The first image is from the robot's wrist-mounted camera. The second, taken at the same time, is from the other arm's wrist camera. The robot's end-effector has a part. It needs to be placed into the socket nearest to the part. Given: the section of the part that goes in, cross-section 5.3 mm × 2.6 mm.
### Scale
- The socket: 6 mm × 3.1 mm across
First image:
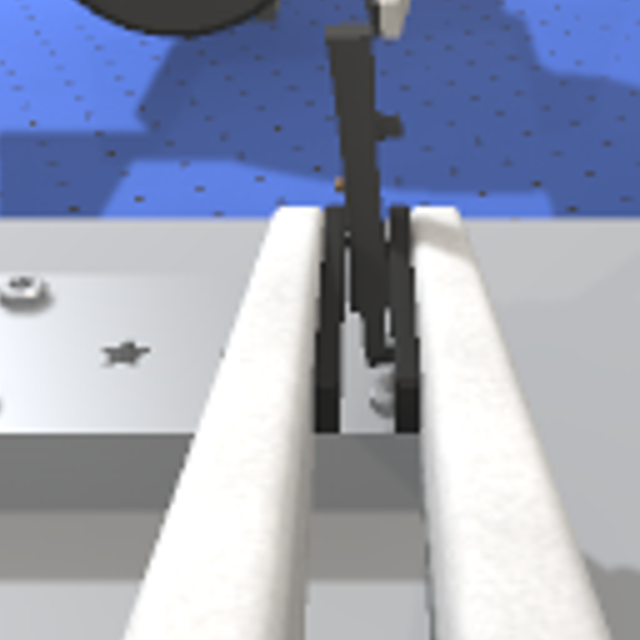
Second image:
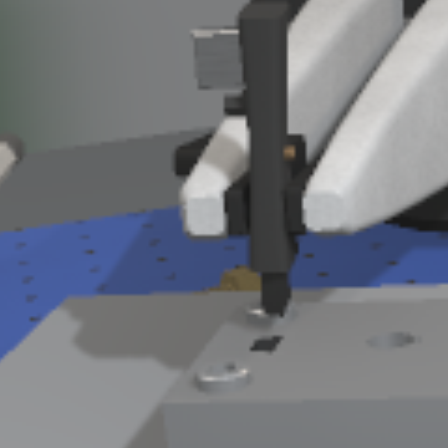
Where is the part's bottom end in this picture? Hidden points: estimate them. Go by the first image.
[375, 348]
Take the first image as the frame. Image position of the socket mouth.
[381, 354]
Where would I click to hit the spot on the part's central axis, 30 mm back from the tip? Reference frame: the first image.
[352, 81]
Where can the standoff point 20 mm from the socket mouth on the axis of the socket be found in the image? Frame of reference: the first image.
[381, 190]
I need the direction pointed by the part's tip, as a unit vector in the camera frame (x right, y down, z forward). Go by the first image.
[0.08, 0.98, 0.20]
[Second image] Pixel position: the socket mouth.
[265, 344]
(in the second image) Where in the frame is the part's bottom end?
[276, 308]
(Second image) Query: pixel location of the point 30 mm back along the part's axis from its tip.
[265, 58]
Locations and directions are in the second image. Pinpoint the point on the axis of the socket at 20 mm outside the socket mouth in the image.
[247, 174]
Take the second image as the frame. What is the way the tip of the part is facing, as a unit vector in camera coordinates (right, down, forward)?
[-0.01, 0.92, 0.39]
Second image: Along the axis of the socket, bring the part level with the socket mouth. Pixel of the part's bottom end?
[278, 333]
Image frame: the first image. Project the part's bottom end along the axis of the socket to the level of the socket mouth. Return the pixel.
[375, 372]
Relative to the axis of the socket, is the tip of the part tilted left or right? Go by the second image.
Left
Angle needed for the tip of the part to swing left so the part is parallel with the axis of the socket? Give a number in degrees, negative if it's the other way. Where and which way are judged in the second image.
-3
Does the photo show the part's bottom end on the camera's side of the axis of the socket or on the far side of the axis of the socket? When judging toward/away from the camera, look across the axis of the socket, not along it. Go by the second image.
Far side
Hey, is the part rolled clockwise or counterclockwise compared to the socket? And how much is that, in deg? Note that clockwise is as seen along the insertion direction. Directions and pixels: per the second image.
Unclear from this view: probably between 5° clockwise and 33° counterclockwise. I'd look again from closer, or from another side.
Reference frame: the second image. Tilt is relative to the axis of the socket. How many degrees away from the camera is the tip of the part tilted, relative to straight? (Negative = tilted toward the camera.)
6°
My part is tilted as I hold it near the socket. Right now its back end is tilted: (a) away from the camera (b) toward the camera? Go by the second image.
b
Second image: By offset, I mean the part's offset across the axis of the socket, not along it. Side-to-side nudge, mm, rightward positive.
-1.7 mm
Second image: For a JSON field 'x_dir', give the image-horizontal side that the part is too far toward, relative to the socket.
right
